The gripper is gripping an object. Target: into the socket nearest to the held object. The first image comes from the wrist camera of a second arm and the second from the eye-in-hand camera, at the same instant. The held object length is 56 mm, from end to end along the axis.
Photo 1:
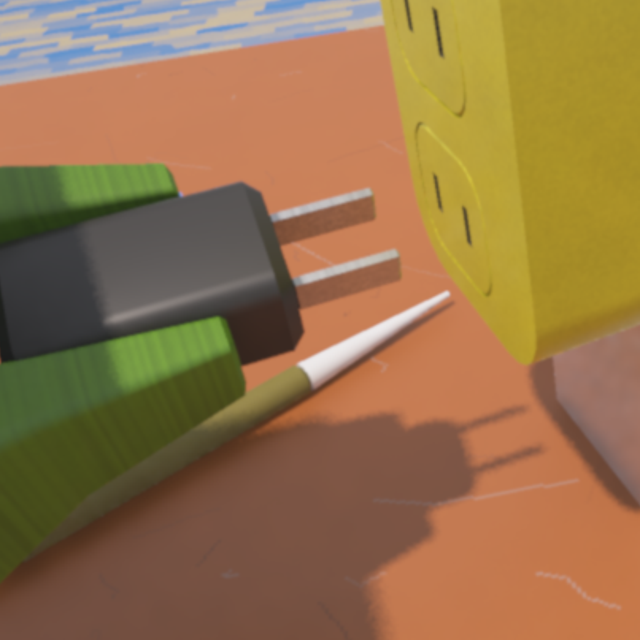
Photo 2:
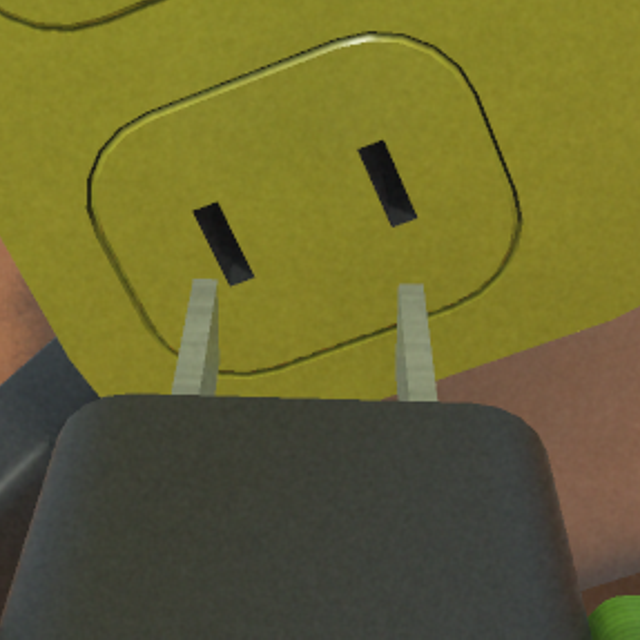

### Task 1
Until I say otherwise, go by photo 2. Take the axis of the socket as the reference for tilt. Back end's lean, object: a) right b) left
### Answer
b
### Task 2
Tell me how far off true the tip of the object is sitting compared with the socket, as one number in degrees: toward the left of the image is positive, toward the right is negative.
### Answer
-2°
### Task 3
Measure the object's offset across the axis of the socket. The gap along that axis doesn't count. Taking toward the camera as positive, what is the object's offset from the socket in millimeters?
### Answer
-1 mm
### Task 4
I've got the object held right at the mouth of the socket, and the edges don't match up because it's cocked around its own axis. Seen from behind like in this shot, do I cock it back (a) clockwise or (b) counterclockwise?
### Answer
b
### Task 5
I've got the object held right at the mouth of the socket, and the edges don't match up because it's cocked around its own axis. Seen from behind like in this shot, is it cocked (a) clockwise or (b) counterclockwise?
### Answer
a
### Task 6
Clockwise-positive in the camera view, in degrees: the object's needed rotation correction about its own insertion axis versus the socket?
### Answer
-23°
